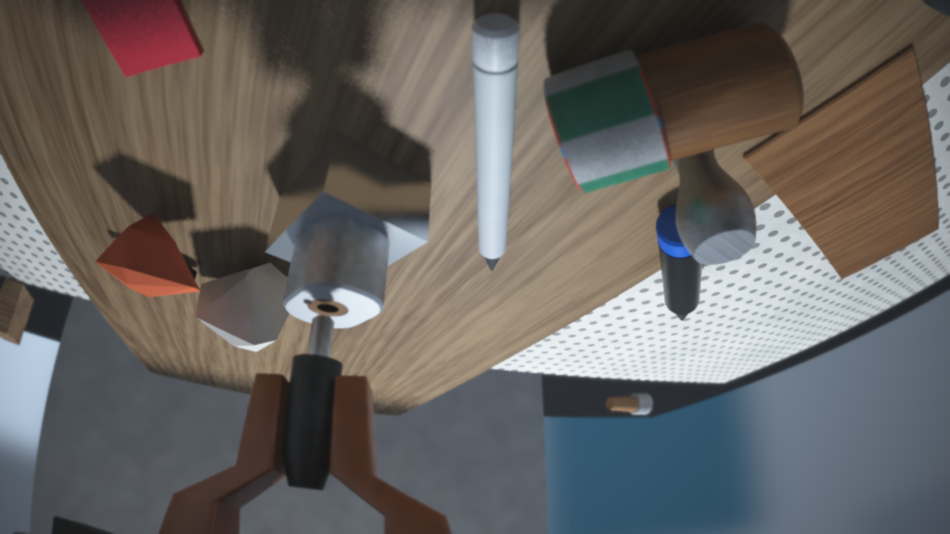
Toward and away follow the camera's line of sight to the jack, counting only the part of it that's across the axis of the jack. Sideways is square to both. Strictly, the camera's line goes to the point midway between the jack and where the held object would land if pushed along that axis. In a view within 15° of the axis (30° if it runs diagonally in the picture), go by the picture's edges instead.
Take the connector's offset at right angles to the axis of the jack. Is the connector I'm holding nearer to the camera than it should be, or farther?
It's nearer than it should be.
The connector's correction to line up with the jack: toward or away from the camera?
Away
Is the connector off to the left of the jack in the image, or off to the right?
It's off to the left.
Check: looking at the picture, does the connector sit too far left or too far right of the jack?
Too far left
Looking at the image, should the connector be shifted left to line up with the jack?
No
